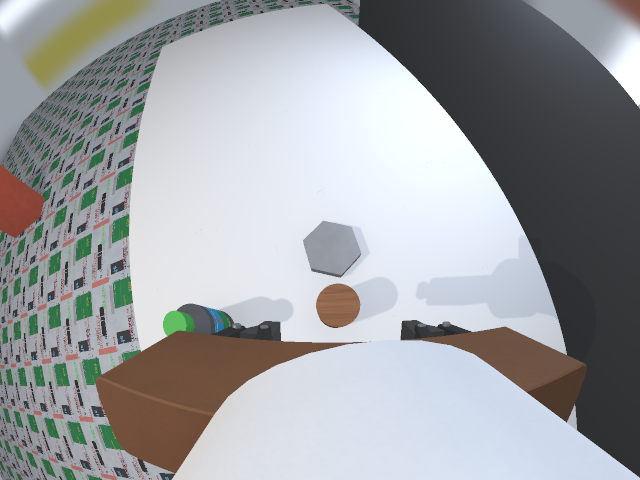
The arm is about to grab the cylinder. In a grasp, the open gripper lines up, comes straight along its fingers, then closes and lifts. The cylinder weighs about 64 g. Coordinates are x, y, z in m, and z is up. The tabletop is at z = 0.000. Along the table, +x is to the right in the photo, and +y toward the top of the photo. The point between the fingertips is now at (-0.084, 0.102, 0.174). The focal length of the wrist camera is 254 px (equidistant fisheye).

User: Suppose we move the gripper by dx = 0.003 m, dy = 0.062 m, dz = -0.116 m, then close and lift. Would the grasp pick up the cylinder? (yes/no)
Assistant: no
